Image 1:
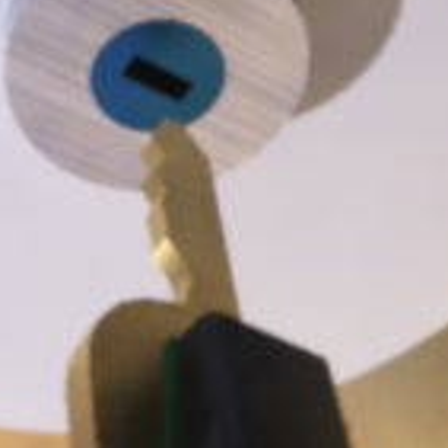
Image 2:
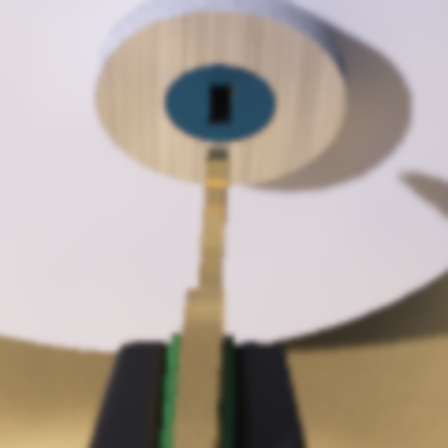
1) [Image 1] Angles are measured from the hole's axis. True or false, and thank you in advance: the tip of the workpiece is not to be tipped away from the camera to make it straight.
False
